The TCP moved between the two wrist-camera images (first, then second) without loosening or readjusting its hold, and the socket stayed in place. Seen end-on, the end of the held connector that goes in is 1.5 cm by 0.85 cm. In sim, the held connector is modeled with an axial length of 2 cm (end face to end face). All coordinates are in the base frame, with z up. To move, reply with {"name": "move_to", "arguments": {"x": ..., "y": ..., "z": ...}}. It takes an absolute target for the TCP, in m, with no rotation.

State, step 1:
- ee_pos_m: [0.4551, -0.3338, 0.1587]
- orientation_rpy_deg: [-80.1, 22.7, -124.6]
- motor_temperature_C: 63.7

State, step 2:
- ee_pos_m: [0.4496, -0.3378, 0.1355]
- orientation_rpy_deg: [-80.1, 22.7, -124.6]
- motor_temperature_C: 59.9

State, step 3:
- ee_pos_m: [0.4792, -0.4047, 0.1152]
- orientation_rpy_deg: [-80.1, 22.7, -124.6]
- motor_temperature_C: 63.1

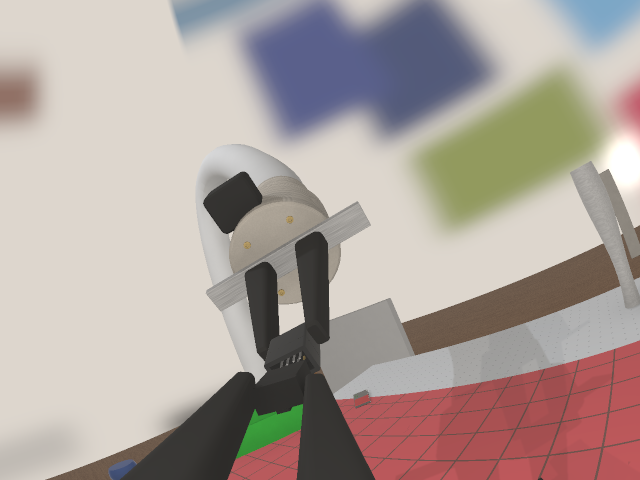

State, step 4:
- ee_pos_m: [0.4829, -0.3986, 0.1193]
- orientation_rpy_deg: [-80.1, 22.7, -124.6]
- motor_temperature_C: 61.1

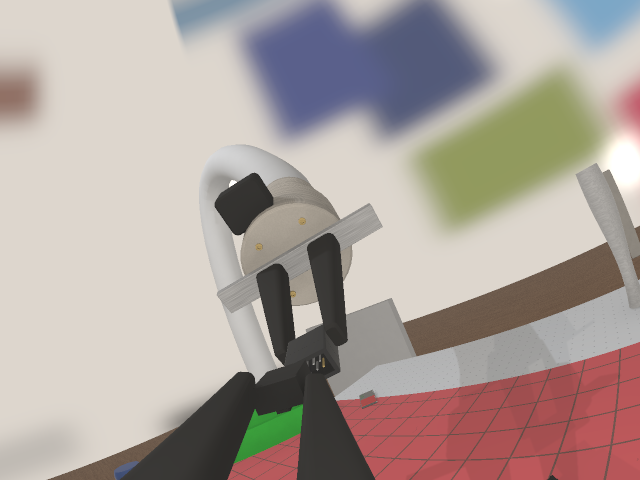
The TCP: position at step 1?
[0.4551, -0.3338, 0.1587]
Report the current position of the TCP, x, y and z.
[0.4829, -0.3986, 0.1193]
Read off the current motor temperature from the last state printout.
61.1 C
